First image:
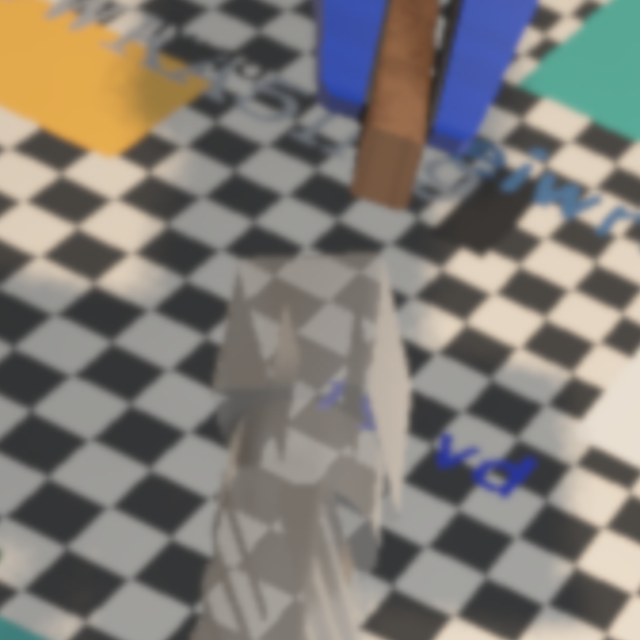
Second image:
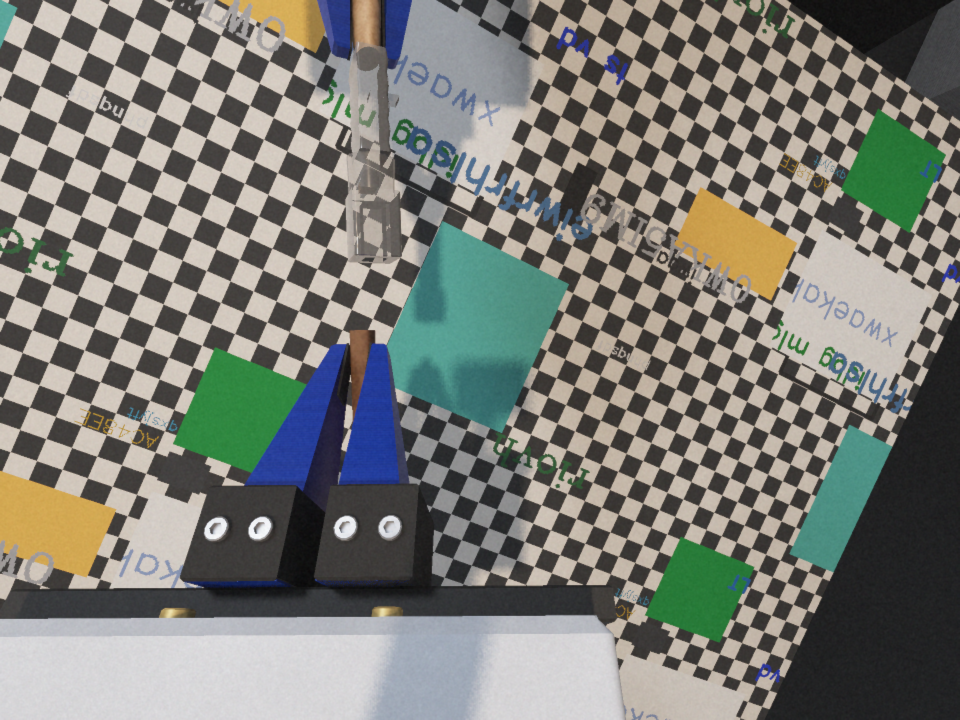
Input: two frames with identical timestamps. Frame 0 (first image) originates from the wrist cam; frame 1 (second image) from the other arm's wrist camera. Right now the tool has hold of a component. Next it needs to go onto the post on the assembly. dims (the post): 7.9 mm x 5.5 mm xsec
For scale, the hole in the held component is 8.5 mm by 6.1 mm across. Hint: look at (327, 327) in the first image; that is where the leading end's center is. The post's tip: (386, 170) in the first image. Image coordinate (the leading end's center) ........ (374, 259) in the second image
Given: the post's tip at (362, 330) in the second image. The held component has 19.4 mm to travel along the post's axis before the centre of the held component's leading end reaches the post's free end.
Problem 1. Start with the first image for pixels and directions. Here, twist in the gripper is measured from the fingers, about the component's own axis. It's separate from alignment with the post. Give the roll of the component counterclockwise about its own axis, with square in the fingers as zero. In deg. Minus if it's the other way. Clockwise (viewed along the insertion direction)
0.0

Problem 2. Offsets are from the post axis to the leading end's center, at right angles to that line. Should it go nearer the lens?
Yes

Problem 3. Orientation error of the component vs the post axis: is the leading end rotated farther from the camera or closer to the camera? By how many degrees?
farther, 1.3°

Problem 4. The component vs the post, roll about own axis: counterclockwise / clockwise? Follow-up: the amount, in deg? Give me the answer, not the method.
counterclockwise, 24.2°

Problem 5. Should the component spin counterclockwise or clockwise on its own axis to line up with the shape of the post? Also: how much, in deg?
clockwise, 24.2°
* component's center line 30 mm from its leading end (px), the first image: (291, 570)
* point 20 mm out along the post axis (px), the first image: (368, 308)
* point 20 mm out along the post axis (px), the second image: (360, 255)
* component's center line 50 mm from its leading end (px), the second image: (367, 69)
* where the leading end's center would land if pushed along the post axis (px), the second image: (376, 330)
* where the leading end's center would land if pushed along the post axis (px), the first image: (347, 193)
